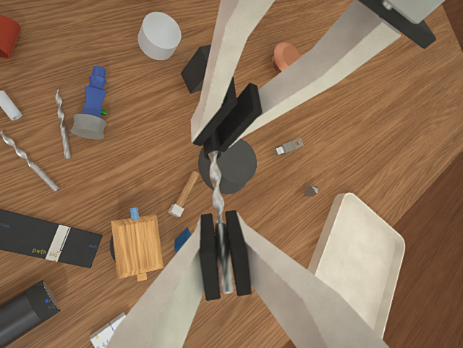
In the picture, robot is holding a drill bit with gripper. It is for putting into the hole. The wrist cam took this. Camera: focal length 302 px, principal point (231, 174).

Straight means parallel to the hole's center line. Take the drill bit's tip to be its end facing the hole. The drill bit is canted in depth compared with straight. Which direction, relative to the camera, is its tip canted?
Toward the camera
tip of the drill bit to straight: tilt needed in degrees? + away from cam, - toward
+11°
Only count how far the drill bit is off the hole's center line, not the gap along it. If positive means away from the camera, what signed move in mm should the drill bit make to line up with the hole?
+6.3 mm
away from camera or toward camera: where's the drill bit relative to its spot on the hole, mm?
toward camera, 6.3 mm
